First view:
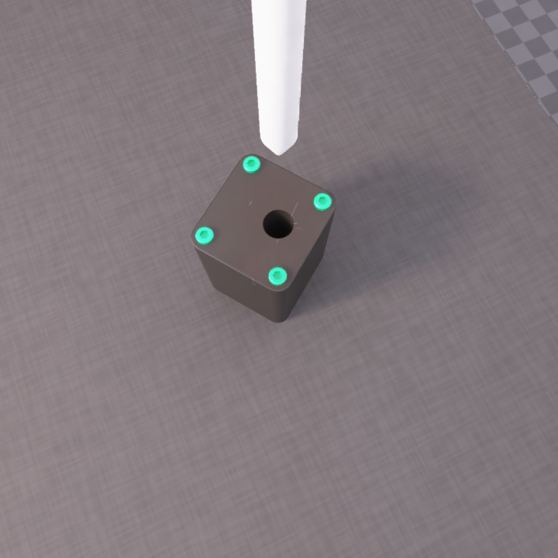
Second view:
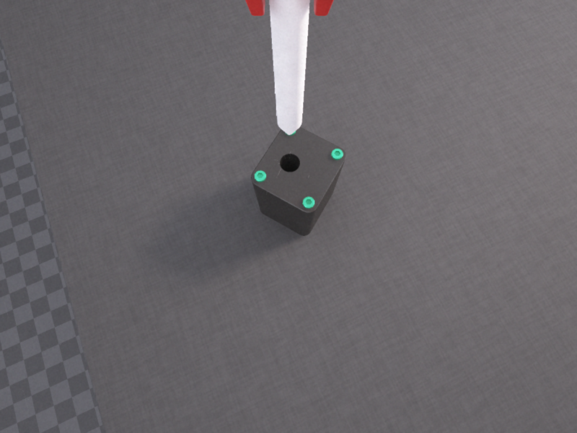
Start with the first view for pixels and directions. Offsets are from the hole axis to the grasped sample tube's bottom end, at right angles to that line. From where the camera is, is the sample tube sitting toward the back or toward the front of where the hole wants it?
back
